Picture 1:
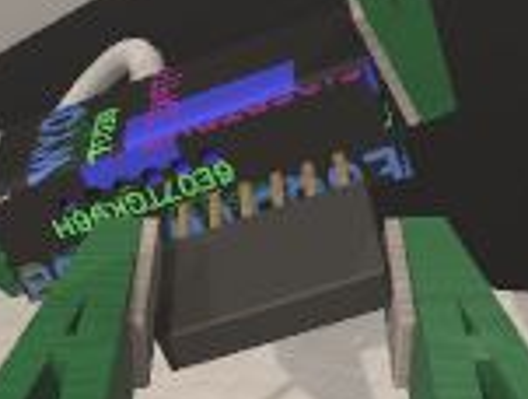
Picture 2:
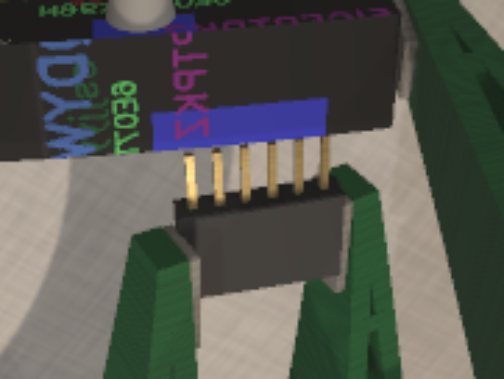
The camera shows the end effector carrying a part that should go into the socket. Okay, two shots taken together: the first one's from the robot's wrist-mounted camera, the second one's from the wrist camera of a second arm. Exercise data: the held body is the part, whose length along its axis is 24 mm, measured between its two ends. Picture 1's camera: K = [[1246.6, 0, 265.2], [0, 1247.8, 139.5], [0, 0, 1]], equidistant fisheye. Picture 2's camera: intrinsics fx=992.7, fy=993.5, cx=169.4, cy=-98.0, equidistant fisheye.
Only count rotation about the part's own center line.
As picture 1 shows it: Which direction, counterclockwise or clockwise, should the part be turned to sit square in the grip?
clockwise
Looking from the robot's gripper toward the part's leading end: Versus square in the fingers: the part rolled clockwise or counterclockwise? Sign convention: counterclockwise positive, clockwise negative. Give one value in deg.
+19
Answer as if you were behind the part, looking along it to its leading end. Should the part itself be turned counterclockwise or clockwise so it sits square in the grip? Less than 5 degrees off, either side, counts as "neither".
clockwise
